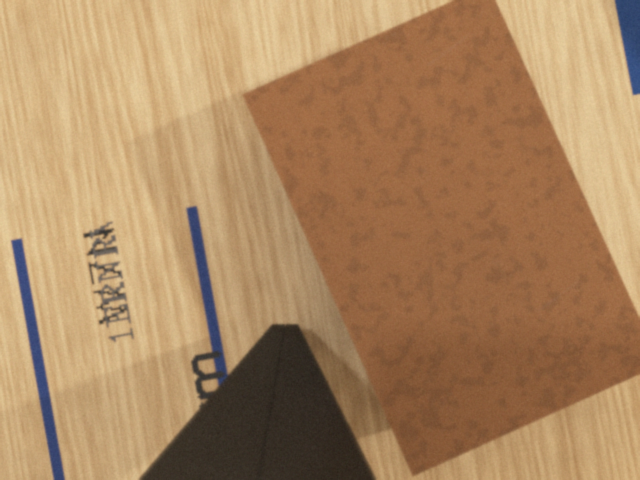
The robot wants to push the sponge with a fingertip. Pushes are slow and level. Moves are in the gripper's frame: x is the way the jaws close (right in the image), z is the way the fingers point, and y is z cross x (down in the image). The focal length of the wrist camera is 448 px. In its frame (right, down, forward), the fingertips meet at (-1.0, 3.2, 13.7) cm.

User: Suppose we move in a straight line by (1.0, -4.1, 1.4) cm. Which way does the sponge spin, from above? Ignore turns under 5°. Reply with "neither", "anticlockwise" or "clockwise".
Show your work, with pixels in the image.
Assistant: The push goes from (285, 344) to (320, 203).
In the image, it goes mostly up.
The center of mass is at (435, 231). Projected to the push's height, it's at (428, 231).
The push's line passes left of the center of mass.
Pushing up, left of the center of mass, turns it clockwise.
Answer: clockwise
